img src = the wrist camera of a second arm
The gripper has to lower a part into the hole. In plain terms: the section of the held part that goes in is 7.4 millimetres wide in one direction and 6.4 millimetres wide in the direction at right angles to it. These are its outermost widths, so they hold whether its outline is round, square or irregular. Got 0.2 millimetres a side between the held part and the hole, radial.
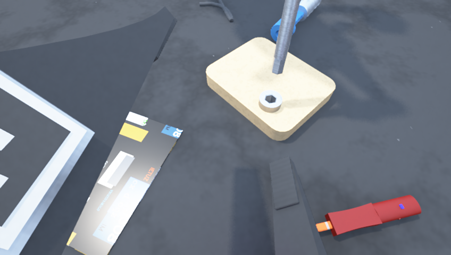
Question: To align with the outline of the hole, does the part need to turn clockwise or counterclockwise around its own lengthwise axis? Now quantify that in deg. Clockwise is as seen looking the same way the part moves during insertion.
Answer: Unclear from this view: probably between 35° clockwise and 7° clockwise. A closer look or another angle would help.

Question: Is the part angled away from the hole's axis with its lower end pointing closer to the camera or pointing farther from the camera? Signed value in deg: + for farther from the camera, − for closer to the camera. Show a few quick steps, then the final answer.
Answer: If it were straight, the part would be seen about 48° from end-on
It's seen about 61° from end-on
Its top leans 61 - 48 = 13° farther from the camera, so its lower end points closer to the camera
Final answer: -13

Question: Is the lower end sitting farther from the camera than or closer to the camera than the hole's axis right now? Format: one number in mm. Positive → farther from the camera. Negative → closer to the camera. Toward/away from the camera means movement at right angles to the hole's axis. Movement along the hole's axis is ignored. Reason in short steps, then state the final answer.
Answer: Lower end at [276, 72], hole at [270, 98]
Gap along the axis ≈ 20.3 mm
Pushed straight in, it lands at [271, 94]
Its miss has a component of 4.6 px farther from the camera
Scale that way ≈ 1.11 px/mm
Offset = 4.6 / 1.11 = 4.1 mm
Final answer: 4.1

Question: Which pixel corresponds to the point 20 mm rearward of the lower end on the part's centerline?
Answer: [283, 40]

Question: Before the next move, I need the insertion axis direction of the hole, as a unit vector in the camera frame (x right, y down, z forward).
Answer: [-0.01, 0.56, 0.83]

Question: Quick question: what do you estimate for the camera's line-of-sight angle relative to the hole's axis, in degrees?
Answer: 41

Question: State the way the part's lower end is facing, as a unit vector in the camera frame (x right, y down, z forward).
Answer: [-0.07, 0.73, 0.68]
